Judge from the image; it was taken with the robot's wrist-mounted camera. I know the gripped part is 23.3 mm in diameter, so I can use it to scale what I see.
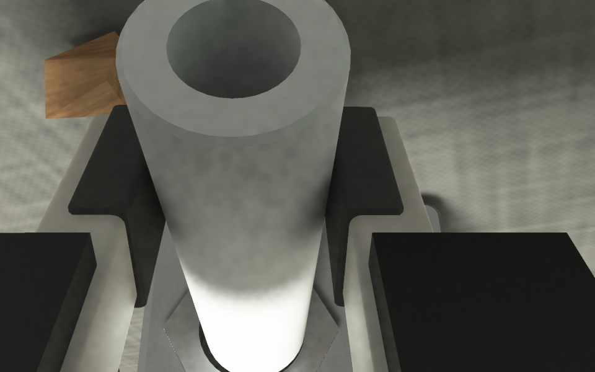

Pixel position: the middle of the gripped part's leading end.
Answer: (255, 327)
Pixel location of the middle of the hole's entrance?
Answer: (252, 327)
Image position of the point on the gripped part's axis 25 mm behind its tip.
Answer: (252, 290)
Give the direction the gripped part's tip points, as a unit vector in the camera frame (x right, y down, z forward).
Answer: [-0.04, 0.49, 0.87]
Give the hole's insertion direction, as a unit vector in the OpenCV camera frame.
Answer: [-0.09, 0.52, 0.85]
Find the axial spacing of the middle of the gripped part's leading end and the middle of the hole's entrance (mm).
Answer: 2.3
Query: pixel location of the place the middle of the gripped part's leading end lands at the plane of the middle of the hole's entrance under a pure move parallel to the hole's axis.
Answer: (255, 330)
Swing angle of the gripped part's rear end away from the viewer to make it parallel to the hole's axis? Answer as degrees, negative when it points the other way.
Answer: 2
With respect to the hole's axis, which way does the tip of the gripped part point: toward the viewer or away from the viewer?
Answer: Away
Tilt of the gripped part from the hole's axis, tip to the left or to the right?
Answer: Right
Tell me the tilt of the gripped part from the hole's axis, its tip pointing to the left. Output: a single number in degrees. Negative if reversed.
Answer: -3
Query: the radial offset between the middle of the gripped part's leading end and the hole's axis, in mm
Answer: 0.9
